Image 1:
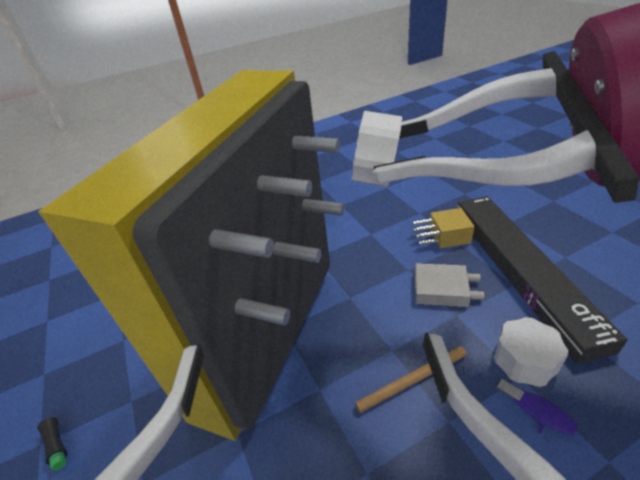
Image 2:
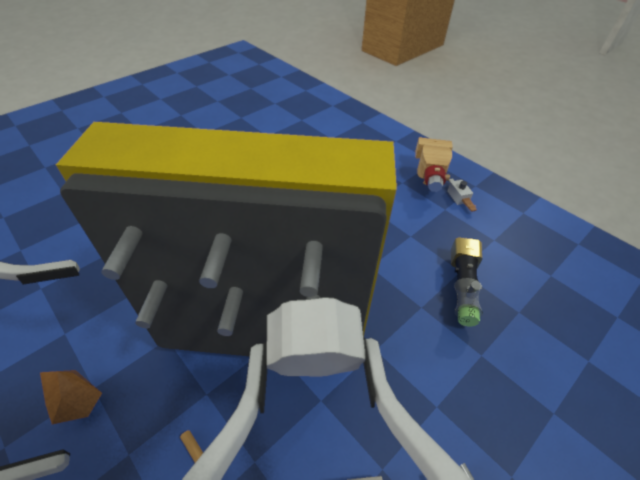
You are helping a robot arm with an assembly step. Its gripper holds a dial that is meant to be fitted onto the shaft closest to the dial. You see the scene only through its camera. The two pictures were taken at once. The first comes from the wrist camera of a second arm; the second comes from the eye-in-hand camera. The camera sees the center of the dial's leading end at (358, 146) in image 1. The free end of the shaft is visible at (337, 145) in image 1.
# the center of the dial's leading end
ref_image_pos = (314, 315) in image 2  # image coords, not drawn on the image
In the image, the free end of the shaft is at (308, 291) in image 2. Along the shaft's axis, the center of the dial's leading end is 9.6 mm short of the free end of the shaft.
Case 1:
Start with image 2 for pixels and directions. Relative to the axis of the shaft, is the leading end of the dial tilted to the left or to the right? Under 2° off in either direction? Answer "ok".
left
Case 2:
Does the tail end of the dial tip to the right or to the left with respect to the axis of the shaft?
right
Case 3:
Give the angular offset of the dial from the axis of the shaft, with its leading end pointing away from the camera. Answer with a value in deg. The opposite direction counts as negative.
-9.8
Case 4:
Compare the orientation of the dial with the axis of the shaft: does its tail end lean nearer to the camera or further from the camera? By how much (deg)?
9.8° further
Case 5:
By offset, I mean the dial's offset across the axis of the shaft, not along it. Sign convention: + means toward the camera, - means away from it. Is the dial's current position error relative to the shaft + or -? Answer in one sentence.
The error is -.
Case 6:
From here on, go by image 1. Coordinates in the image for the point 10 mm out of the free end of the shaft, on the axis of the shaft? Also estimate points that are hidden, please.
(357, 147)
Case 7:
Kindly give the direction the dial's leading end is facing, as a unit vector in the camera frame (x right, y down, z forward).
[-0.97, -0.19, 0.11]
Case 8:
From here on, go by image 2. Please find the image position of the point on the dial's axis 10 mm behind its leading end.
(315, 342)
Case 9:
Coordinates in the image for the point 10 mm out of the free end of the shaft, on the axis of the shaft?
(305, 314)
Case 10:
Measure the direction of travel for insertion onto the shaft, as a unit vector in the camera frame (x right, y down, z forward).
[0.09, -0.75, 0.66]
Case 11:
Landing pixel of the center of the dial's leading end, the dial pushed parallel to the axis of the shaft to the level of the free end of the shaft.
(316, 294)
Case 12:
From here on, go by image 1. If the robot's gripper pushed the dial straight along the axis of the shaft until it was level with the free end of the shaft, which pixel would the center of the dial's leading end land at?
(339, 145)
